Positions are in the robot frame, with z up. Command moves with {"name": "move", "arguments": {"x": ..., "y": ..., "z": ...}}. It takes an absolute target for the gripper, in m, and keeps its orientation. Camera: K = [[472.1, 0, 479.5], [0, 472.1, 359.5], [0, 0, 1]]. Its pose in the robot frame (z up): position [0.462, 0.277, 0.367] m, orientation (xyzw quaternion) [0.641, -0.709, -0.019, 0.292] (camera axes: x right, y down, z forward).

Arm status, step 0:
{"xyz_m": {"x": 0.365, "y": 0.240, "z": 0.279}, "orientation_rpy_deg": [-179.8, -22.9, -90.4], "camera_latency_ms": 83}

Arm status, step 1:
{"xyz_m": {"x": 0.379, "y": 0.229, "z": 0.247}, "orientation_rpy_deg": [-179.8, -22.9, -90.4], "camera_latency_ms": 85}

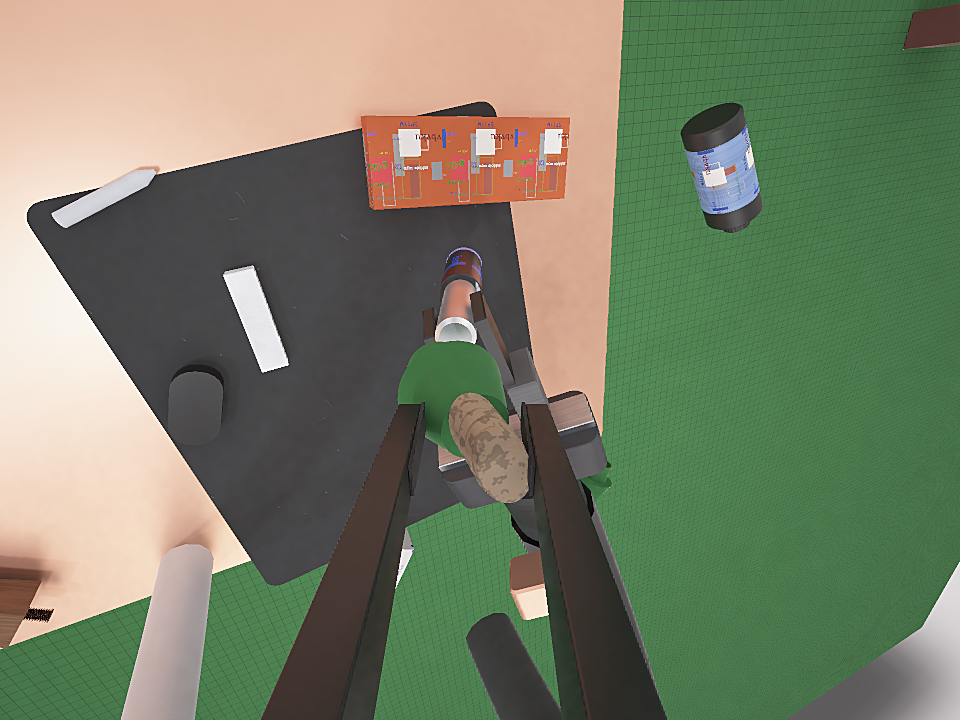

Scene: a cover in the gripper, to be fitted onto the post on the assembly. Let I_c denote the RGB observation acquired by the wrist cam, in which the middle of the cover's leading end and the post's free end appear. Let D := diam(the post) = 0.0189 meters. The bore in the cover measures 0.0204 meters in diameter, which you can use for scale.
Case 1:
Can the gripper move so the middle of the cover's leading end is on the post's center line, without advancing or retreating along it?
{"name": "move", "arguments": {"x": 0.380, "y": 0.223, "z": 0.250}}
